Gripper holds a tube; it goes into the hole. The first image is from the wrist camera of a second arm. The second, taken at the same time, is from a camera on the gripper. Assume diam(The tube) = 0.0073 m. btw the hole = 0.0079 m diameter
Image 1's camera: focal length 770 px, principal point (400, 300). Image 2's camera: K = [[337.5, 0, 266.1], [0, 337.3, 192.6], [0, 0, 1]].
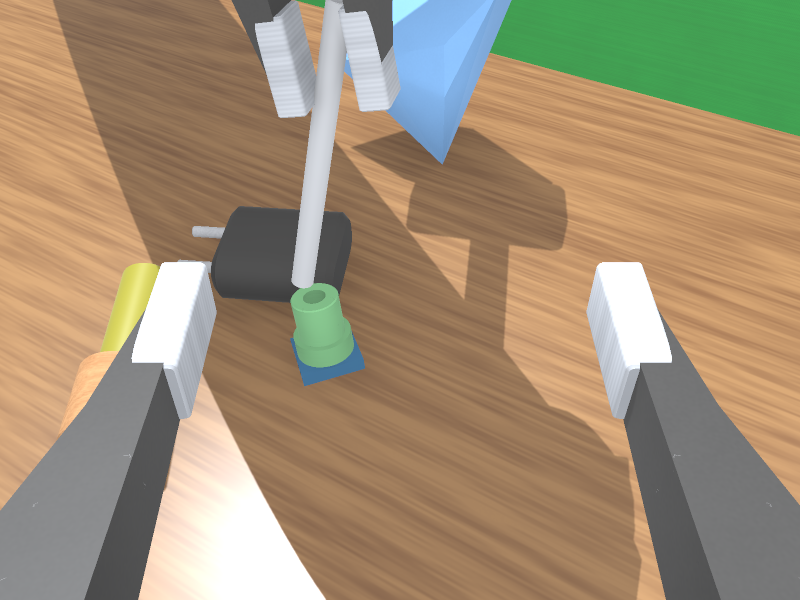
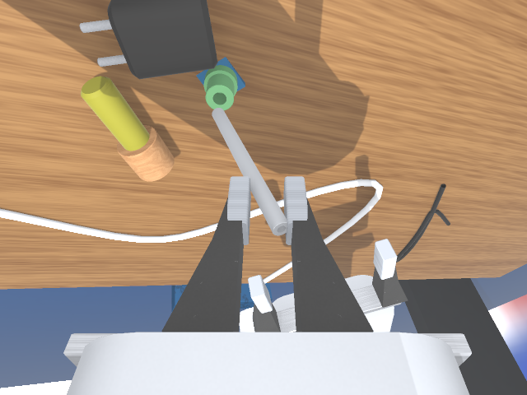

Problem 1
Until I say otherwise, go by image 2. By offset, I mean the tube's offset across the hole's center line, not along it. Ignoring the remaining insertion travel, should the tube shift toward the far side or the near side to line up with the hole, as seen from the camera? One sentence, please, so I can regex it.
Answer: It should shift toward the near side.
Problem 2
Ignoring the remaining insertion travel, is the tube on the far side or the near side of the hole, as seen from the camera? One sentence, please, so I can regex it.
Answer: It is on the far side.
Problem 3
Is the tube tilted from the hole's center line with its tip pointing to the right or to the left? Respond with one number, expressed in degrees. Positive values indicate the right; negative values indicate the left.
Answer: -17
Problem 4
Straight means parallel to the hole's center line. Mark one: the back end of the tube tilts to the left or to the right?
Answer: right
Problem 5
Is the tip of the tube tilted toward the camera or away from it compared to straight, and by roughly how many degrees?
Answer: Away from the camera, 4°
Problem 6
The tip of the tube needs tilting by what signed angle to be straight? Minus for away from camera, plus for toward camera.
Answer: +4°
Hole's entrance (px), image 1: (314, 296)
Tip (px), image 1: (302, 281)
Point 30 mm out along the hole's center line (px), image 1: (297, 221)
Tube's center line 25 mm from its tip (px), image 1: (310, 219)
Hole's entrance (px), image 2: (219, 98)
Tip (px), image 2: (218, 113)
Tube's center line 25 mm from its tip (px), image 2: (230, 136)
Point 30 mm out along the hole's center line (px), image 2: (217, 126)
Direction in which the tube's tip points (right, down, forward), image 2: [-0.36, -0.63, 0.69]
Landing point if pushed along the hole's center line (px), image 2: (218, 105)
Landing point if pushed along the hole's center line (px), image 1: (307, 304)
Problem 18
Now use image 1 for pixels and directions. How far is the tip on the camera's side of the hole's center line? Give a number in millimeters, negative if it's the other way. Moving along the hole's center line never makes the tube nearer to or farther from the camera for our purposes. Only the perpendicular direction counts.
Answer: 3
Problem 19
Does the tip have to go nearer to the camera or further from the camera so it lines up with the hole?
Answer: Further
